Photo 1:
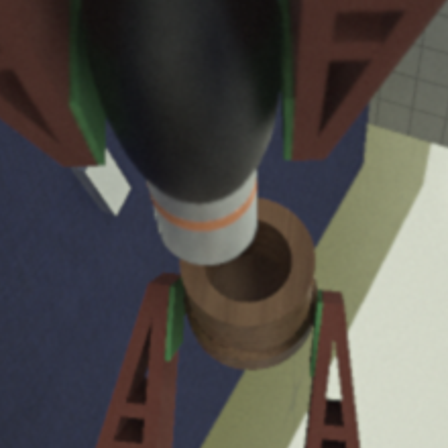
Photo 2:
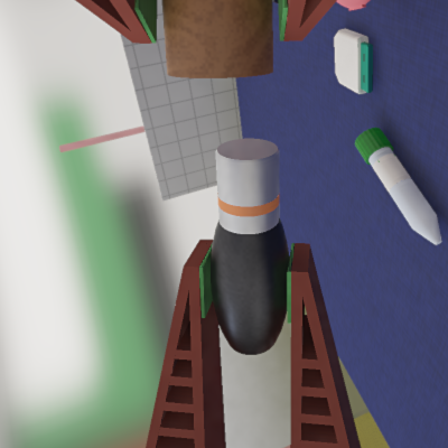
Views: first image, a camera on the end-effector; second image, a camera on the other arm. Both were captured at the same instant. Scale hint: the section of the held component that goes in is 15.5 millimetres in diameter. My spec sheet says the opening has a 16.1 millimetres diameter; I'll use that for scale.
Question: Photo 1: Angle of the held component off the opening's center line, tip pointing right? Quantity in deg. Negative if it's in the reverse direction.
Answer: -1.6
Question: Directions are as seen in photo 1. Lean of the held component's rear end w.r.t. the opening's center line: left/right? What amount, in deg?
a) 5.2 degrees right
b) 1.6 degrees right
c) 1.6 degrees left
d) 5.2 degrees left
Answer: b
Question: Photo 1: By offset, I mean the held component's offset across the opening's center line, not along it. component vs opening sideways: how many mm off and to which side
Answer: 5.8 mm, left
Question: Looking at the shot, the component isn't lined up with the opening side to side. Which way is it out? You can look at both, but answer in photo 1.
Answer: Left
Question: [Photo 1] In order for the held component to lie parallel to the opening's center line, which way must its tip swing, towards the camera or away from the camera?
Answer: away
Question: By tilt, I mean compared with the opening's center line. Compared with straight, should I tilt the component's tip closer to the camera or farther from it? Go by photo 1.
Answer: Farther from the camera.
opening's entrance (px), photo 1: [247, 260]
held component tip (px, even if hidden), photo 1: [207, 222]
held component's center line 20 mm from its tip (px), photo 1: [198, 150]
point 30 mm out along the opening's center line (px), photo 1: [241, 186]
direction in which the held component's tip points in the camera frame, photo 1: [-0.03, 0.31, 0.95]
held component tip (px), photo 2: [247, 148]
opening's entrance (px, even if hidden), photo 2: [220, 72]
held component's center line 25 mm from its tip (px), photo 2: [249, 237]
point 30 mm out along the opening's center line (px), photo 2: [226, 193]
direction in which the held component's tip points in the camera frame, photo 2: [-0.01, -0.94, -0.35]
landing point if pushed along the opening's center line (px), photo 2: [245, 72]
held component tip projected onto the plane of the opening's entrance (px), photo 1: [215, 263]
